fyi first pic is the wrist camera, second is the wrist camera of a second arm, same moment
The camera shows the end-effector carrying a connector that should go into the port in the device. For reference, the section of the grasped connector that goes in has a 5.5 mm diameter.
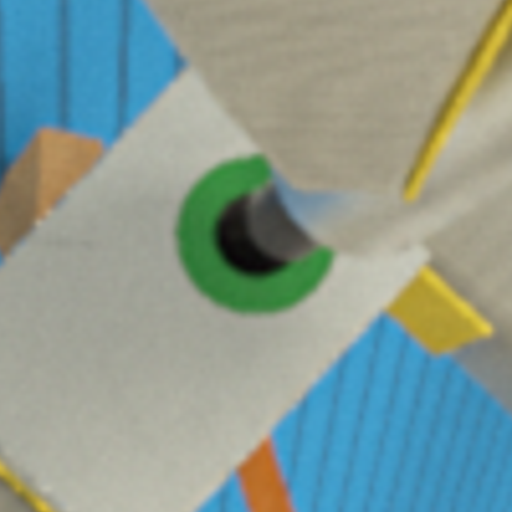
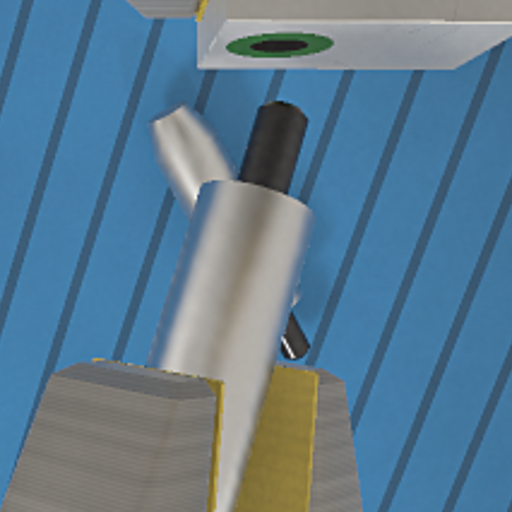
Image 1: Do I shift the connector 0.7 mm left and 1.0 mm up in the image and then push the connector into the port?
Not yet. Tilt the connector's rear end 19 degrees left and 7 degrees down in the image, pivoting on its leading end. Then make that move, and slide it straight in.

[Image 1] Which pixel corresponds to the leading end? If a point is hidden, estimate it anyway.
(279, 225)

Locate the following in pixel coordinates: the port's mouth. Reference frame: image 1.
(256, 235)

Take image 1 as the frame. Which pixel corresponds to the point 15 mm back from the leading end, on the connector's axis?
(390, 140)

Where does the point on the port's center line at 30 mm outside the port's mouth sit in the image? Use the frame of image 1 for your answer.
(320, 112)

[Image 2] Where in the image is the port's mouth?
(279, 45)

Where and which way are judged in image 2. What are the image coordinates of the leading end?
(285, 109)

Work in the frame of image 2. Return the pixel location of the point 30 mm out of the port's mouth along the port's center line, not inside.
(282, 325)

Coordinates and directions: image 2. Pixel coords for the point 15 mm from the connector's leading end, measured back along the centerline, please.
(246, 240)

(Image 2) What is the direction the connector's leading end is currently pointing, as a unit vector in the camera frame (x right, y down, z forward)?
[0.32, -0.92, 0.24]

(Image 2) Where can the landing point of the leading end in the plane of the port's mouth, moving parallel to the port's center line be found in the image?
(284, 43)

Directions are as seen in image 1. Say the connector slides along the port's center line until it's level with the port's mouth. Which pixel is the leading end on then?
(266, 249)

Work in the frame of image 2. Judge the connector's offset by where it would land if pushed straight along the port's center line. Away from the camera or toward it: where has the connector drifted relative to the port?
Toward it

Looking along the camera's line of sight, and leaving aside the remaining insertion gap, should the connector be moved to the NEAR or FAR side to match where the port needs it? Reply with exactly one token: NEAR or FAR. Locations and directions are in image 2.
FAR

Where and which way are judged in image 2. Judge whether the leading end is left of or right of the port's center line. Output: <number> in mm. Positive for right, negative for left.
0.5
